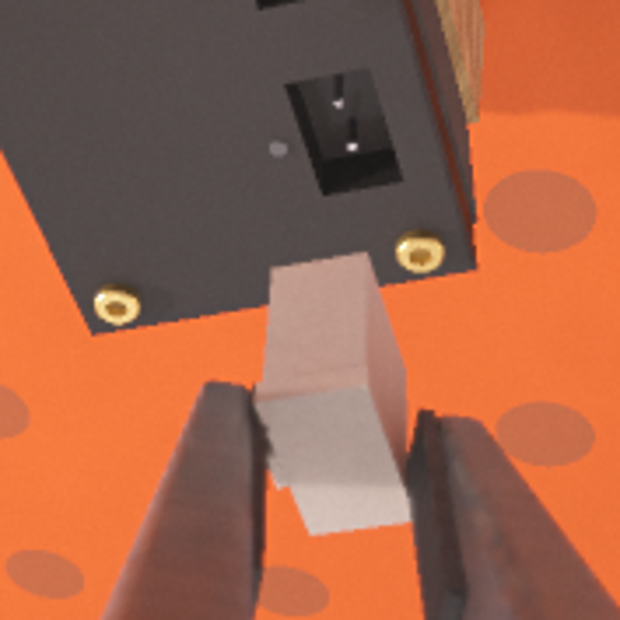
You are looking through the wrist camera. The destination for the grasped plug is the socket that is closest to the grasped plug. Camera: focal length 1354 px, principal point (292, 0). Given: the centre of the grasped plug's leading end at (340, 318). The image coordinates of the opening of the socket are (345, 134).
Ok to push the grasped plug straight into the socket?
Yes. It's lined up and straight, so guide it straight in.
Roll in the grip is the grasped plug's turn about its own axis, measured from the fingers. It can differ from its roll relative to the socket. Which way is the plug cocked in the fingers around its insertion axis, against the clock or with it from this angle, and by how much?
Against the clock, 25°
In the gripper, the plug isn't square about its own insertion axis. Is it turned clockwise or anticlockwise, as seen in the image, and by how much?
anticlockwise, 25°
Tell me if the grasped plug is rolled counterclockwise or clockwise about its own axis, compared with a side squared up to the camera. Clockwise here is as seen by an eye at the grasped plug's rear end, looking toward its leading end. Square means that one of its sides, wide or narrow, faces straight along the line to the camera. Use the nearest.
Counterclockwise
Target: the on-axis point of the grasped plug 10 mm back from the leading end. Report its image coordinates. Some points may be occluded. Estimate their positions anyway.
(338, 406)
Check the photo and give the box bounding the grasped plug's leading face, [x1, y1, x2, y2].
[272, 249, 406, 382]
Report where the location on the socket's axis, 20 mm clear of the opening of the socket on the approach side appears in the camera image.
(342, 265)
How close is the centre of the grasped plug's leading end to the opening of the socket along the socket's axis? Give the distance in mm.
27 mm
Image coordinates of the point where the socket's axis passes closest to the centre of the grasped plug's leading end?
(341, 319)
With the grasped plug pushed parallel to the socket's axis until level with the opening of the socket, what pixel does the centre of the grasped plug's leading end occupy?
(345, 133)
